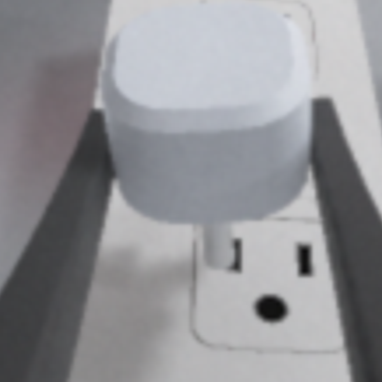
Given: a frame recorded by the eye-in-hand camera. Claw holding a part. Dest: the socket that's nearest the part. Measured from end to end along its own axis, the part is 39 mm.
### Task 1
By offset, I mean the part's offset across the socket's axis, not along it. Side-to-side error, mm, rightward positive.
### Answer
-11 mm
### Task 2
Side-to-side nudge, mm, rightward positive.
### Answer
11 mm
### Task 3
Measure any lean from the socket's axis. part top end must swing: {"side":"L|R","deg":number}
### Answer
{"side":"R","deg":12}
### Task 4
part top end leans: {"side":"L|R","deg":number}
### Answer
{"side":"L","deg":12}
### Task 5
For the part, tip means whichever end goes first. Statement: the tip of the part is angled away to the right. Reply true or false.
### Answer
true
